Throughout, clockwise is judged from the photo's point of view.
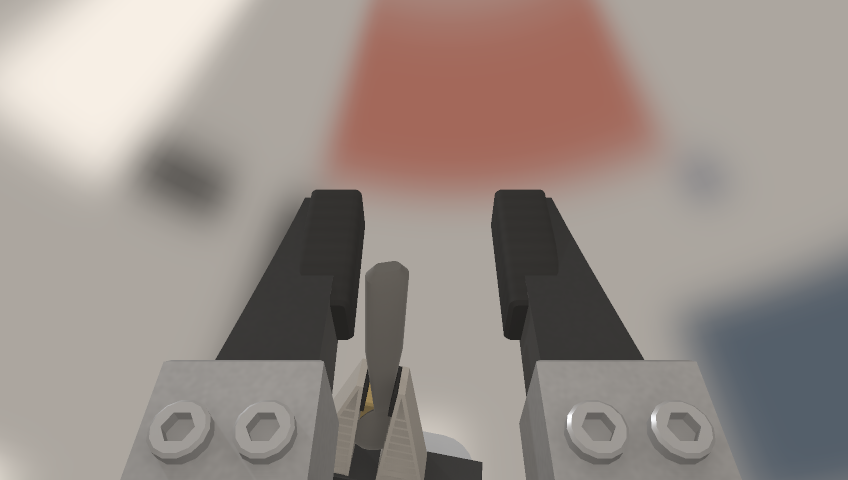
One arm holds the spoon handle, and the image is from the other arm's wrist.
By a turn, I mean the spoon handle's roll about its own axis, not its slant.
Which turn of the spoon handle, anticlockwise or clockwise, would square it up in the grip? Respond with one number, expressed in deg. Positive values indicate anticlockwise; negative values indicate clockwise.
-22

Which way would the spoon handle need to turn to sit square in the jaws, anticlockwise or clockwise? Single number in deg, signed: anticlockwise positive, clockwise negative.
-22
